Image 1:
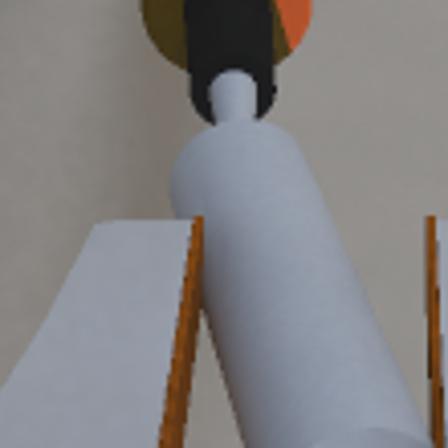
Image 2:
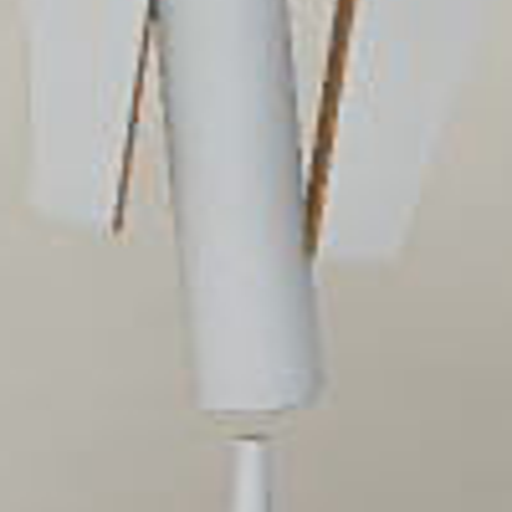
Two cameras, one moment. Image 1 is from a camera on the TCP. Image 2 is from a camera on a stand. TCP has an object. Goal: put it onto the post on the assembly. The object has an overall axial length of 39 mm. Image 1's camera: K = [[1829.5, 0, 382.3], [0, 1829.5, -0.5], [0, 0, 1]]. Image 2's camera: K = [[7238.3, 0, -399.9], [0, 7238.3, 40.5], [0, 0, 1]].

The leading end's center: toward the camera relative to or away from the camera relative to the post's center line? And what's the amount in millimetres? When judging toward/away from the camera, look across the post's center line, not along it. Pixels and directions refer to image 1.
0.0 mm
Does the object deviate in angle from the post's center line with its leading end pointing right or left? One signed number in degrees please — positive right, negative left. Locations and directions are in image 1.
-8
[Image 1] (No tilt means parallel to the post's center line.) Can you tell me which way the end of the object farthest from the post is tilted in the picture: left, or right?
Right
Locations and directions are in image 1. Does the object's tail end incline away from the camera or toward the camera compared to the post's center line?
Toward
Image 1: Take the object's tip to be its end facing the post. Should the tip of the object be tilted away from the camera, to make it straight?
No
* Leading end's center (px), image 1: (238,179)
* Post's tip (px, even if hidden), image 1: (237,155)
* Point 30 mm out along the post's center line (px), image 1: (254,401)
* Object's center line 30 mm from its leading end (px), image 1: (323,410)
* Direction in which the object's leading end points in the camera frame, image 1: [-0.25, -0.40, 0.88]
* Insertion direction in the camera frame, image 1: [-0.11, -0.46, 0.88]
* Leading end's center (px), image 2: (257,396)
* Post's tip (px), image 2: (254,438)
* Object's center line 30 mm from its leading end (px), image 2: (224,47)
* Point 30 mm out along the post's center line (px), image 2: (272,83)
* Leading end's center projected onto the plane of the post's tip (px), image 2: (255,438)
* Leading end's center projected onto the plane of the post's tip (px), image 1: (236,155)
